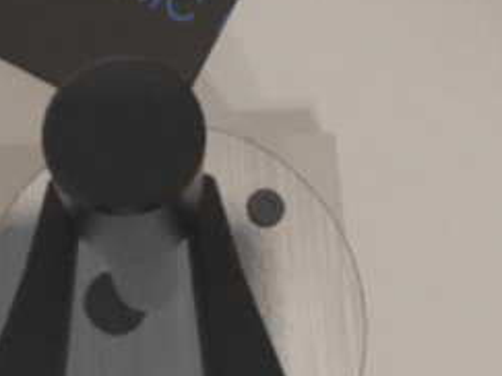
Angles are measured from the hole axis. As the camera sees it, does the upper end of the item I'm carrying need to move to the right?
Yes
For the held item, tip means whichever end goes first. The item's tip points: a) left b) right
b
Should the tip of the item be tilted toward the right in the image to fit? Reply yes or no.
no
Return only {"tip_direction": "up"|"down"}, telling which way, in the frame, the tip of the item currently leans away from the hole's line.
{"tip_direction": "down"}
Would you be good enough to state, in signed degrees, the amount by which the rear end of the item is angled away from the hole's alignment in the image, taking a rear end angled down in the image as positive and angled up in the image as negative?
-2°
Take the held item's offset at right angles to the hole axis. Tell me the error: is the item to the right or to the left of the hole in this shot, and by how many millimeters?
To the right, 4.2 millimeters
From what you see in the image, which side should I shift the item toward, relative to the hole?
The left
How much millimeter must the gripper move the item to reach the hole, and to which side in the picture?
4.2 mm to the left
